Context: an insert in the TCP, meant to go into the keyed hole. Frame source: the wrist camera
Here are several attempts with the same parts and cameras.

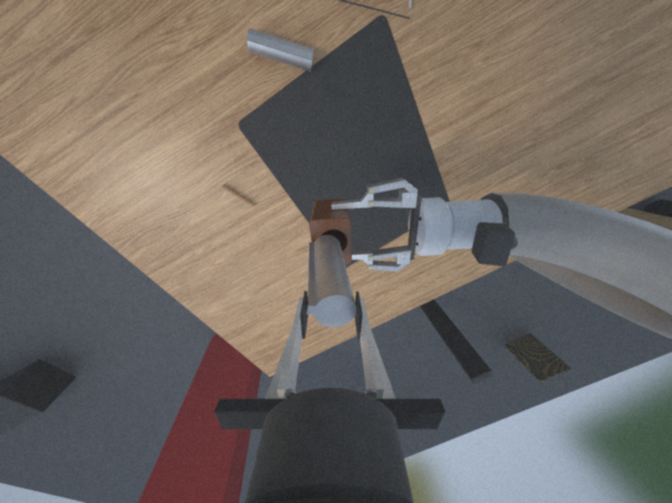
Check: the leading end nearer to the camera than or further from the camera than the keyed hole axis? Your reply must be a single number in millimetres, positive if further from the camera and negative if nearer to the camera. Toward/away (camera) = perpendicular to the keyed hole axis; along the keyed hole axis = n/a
5.1

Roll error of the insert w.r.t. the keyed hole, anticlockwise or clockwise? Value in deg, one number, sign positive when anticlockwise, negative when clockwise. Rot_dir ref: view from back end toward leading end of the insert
-14
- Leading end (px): (326, 247)

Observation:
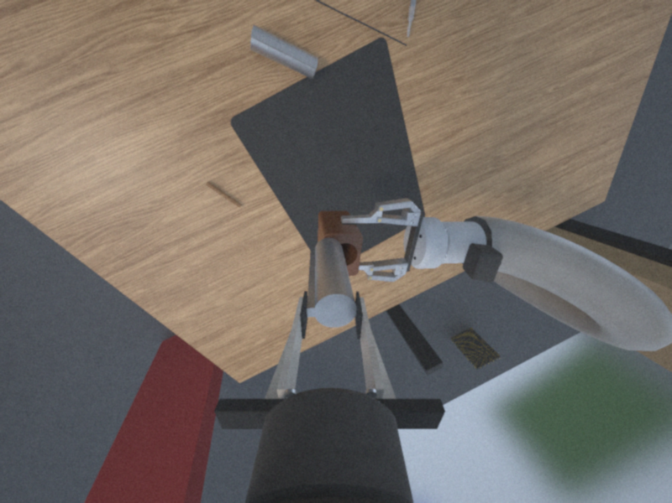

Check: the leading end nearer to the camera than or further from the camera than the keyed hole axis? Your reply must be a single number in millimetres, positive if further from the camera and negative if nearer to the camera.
-15.2

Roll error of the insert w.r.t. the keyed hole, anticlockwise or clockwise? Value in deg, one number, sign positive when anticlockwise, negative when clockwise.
2
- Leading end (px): (328, 250)

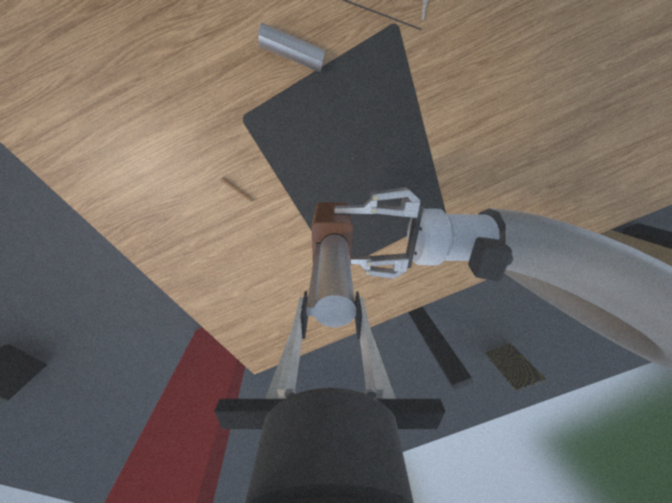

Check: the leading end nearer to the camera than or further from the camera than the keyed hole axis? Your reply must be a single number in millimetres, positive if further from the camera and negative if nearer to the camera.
0.0

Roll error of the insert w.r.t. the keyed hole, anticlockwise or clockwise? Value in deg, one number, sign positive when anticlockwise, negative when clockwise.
0
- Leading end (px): (334, 246)

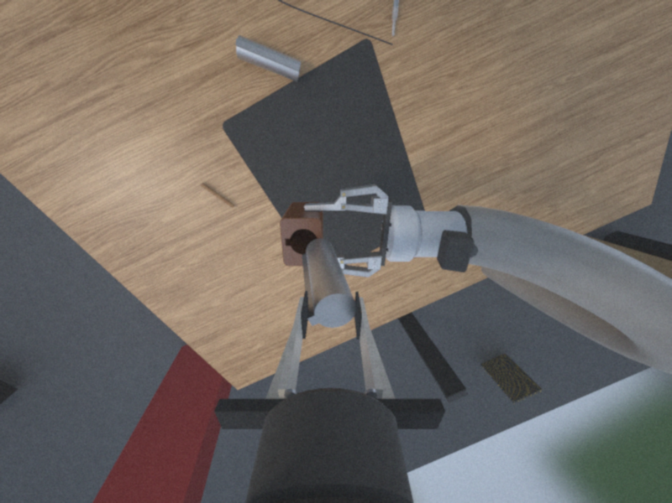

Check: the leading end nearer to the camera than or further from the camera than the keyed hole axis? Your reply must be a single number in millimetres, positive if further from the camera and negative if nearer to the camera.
6.3

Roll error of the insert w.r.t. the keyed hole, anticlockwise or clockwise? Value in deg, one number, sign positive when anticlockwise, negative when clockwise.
22
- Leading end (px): (319, 251)

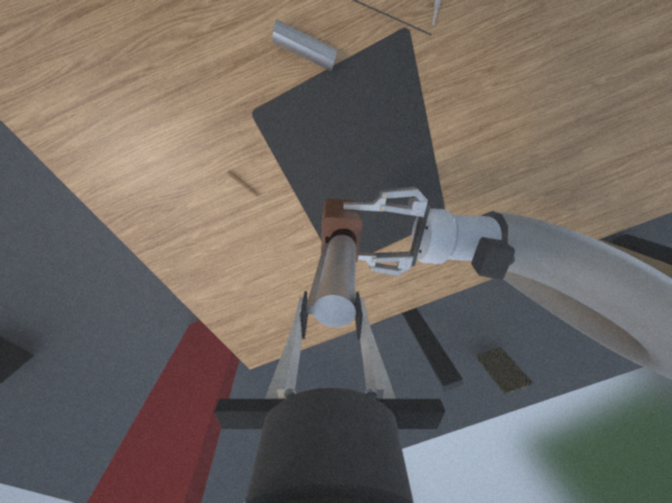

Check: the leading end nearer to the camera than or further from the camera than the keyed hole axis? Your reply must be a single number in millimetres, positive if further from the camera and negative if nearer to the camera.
2.8

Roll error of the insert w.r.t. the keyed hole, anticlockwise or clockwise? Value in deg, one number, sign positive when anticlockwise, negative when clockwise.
2
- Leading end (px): (342, 247)

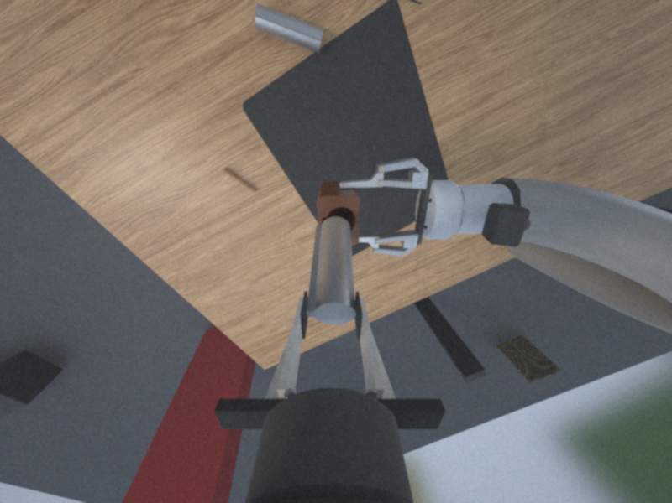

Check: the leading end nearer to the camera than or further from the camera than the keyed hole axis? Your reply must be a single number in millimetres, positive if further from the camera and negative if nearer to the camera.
3.8

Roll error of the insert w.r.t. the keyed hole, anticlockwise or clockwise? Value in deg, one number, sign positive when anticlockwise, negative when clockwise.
-3
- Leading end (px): (335, 228)

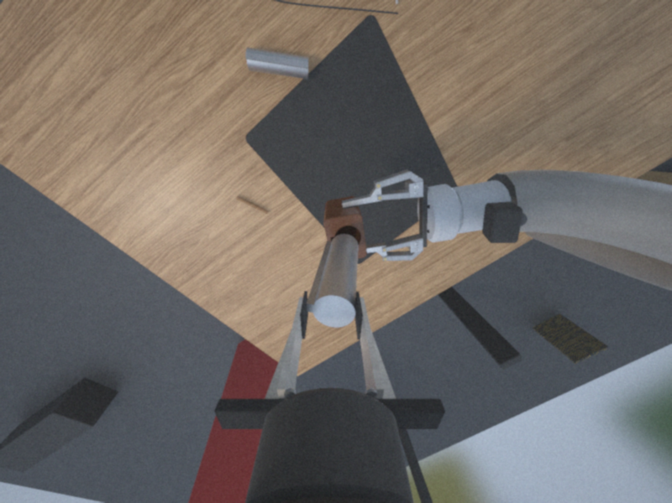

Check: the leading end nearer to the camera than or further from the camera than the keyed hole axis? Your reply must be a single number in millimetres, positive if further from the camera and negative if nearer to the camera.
0.4

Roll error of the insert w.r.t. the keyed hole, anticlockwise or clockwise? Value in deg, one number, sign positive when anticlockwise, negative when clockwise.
-16
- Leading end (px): (344, 246)
